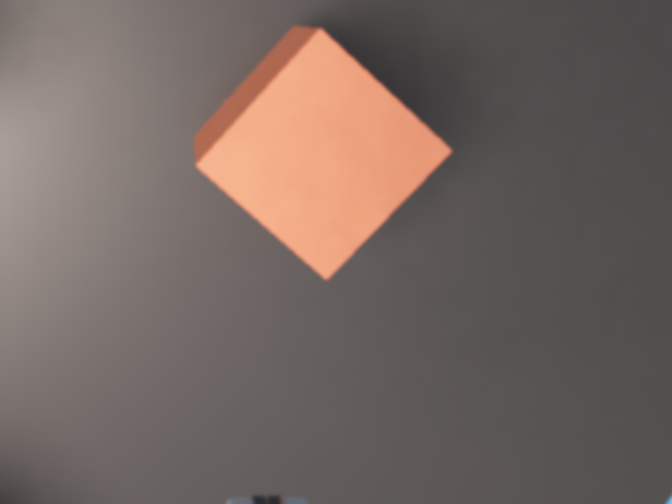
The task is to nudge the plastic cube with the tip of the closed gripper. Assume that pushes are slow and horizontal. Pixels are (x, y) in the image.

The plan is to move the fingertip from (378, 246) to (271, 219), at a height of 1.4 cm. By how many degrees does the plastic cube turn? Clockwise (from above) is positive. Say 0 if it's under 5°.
35

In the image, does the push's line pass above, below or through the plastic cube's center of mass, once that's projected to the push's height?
Below it

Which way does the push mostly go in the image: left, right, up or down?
left
